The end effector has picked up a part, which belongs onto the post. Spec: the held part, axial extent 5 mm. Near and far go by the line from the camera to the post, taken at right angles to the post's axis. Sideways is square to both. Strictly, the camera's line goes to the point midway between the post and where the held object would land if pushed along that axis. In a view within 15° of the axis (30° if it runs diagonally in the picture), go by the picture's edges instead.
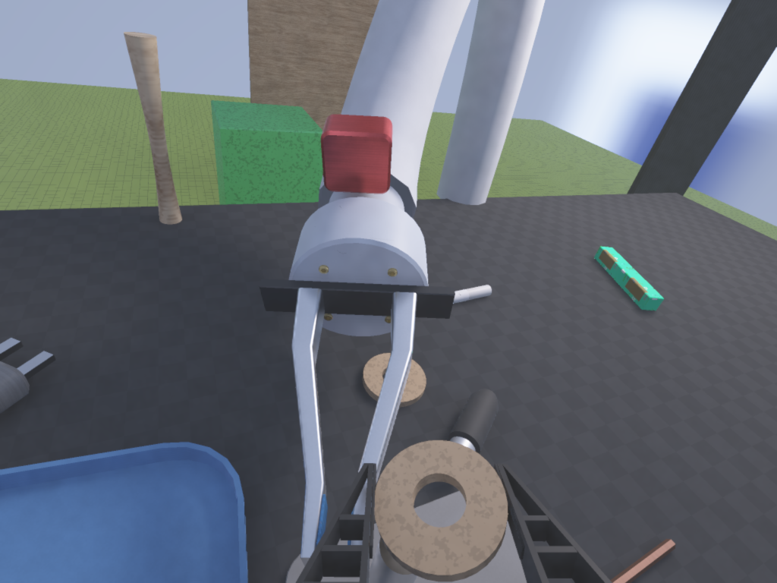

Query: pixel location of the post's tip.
(403, 546)

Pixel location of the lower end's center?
(439, 506)

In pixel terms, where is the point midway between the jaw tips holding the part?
(434, 468)

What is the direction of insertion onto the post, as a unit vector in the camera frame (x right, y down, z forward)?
[-0.16, 0.80, 0.58]

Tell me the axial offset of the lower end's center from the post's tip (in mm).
8.9

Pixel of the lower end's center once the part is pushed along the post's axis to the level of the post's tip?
(433, 520)

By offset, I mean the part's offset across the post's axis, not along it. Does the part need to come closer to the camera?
Yes.

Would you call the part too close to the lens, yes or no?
No

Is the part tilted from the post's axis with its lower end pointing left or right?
right
